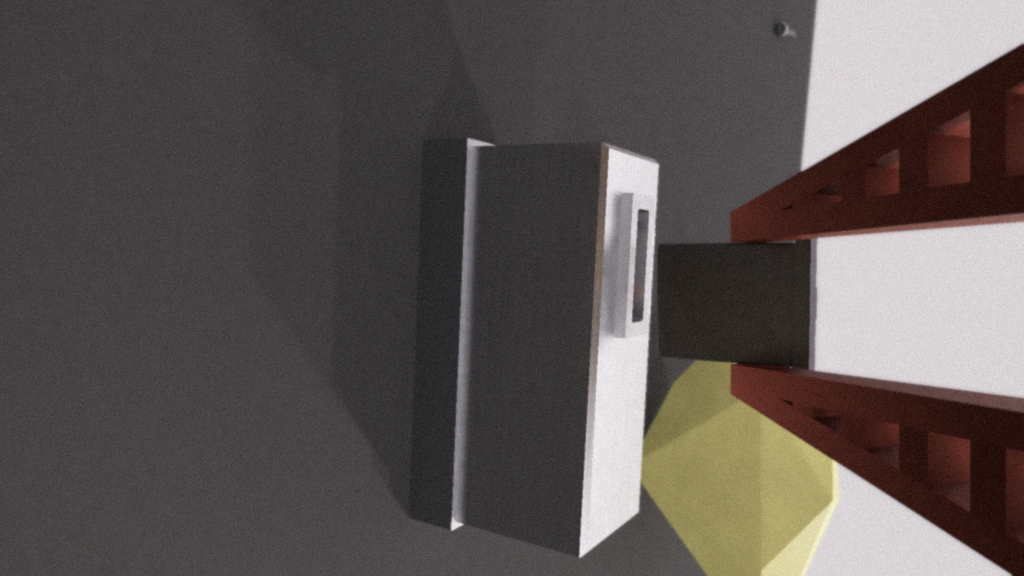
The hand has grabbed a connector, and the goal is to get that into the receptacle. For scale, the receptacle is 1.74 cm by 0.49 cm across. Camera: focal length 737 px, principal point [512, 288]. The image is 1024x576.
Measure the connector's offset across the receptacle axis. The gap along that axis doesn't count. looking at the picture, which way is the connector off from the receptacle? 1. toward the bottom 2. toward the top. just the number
1
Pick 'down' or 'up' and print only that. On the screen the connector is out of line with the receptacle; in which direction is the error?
down
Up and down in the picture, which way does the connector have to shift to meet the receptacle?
Up
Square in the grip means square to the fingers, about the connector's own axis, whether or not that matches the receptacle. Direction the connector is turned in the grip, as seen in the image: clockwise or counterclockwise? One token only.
counterclockwise
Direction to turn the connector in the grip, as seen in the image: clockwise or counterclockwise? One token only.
clockwise
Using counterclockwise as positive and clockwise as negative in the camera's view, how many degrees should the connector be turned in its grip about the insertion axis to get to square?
-3°
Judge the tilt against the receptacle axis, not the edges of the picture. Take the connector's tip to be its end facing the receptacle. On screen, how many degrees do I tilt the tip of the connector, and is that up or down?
3°, up
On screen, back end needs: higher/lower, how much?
Lower, 3°
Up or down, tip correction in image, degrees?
Up 3°
